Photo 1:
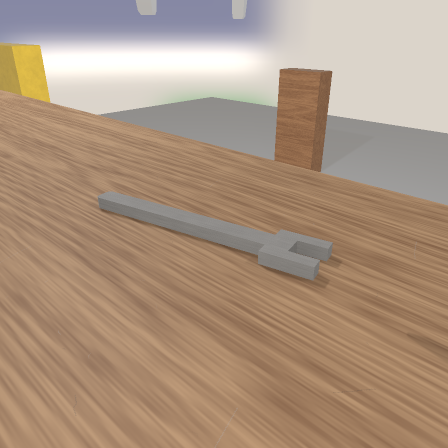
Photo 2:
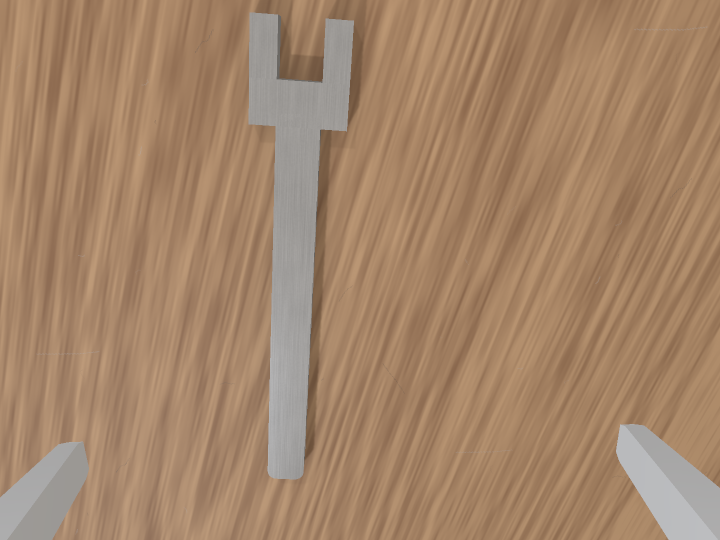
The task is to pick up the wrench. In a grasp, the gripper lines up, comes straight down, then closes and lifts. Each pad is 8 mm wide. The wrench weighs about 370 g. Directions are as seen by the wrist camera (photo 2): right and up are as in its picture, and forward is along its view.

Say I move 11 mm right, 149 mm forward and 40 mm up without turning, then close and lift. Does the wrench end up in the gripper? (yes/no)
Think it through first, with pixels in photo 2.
Open fingertips: [266, 260] and [496, 254]
Their height above the table: 4 mm
Way in: clear.
The fingers overlap it by 6 mm from their tips.
Width at the pads: 18 mm
Once gripped, the pads press on it head-on.
Weight: about 370 g
Center of mass: [294, 255], 3 mm horizontally from the middle of where it's gripped
The pads can hold that.
Answer: yes
